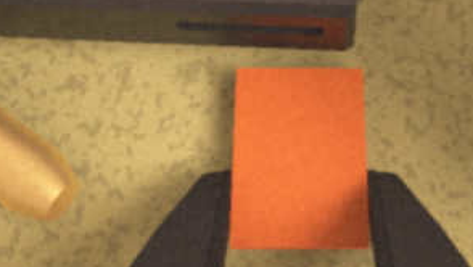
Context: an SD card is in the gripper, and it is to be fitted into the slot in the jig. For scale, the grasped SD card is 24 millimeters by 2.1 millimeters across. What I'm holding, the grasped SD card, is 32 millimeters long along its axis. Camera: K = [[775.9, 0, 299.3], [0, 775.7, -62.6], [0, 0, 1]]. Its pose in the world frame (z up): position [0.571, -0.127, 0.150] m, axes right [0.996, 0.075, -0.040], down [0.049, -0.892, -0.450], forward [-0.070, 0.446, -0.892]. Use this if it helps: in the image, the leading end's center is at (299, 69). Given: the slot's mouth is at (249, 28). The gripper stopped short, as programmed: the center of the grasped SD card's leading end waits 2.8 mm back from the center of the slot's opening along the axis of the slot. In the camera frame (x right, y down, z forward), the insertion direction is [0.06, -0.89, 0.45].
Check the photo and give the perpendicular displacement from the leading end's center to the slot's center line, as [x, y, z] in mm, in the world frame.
[-8.5, -0.2, 14.0]

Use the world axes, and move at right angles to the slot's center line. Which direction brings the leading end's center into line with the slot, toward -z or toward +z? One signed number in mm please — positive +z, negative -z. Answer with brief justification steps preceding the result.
Move to the right ≈ -9.7 mm, along [1.00, 0.02, -0.09]
Move away from the viewer ≈ -13.2 mm, along [-0.09, 0.00, -1.00]
z: -9.7 × -0.09 + -13.2 × -1.0 = 14.1 mm
=> 14.1

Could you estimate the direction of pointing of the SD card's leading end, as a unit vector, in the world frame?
[-0.08, 1.00, -0.01]

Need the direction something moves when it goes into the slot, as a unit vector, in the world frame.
[-0.02, 1.00, 0.00]

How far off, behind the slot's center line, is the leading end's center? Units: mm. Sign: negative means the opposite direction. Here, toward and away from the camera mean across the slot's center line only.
13.2

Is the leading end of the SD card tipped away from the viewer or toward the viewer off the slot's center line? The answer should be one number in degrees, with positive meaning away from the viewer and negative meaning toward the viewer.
1

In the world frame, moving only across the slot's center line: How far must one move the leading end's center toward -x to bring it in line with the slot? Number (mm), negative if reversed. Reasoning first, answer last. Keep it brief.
Move to the right ≈ -9.7 mm, along [1.00, 0.02, -0.09]
Move away from the viewer ≈ -13.2 mm, along [-0.09, 0.00, -1.00]
x: -9.7 × 1.0 + -13.2 × -0.09 = -8.5 mm
=> 8.5

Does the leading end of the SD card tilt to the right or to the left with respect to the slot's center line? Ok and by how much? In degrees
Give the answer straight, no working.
Left, 3 deg

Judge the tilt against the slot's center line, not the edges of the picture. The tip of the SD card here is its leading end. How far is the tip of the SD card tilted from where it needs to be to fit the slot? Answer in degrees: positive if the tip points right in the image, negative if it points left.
-3°
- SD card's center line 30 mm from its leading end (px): (299, 236)
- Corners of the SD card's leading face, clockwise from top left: (236, 67), (362, 67), (361, 71), (237, 71)
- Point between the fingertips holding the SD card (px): (299, 183)
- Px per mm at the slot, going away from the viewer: 1.9
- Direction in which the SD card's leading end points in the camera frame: [0.00, -0.89, 0.46]
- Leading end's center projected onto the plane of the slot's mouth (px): (300, 55)
